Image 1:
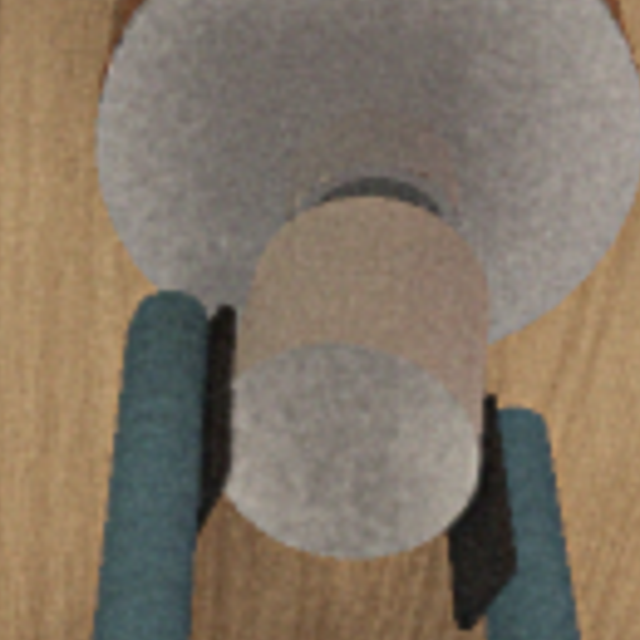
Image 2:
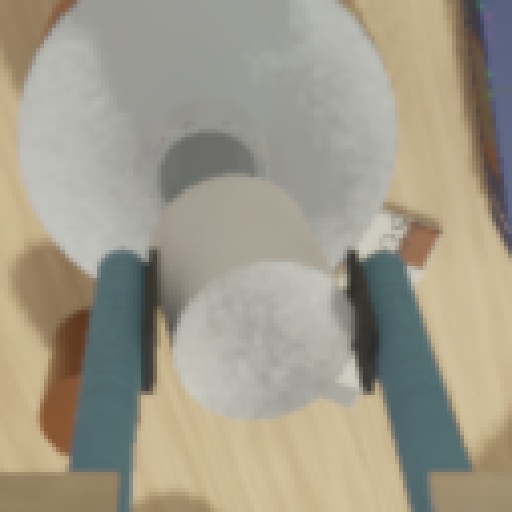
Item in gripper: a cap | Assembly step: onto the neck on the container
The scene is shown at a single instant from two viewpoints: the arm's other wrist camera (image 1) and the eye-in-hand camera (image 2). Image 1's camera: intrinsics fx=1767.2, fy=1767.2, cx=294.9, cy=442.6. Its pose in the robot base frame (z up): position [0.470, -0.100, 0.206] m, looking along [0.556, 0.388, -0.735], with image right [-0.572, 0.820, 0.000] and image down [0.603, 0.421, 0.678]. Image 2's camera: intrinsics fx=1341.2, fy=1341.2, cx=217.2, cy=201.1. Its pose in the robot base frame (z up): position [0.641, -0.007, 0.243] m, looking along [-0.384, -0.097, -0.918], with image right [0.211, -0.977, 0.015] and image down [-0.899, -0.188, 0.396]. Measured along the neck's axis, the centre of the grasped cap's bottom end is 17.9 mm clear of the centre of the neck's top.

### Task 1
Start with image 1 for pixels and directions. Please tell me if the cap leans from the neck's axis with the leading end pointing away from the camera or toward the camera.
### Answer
away
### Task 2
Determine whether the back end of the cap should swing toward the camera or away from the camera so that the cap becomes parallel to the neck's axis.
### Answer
away
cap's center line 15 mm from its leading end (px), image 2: (248, 299)
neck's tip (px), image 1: (374, 237)
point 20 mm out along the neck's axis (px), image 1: (380, 351)
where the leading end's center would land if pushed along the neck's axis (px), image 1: (365, 200)
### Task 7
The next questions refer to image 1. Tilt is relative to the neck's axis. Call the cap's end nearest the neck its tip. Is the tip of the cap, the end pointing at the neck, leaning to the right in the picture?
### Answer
Yes
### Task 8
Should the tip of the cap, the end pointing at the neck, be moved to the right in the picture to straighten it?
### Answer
No
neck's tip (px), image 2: (208, 178)
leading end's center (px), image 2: (229, 249)
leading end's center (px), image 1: (370, 300)
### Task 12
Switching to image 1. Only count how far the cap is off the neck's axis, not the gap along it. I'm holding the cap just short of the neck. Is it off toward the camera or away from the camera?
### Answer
It's off toward the camera.
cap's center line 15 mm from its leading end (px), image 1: (356, 383)
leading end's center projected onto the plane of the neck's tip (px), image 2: (226, 201)
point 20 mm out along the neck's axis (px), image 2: (210, 229)
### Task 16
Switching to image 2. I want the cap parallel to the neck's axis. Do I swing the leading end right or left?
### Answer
right
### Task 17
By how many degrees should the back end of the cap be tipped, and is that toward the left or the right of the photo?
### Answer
8.9°, toward the left.
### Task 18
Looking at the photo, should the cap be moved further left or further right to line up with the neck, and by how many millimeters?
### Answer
Further left, 3 mm
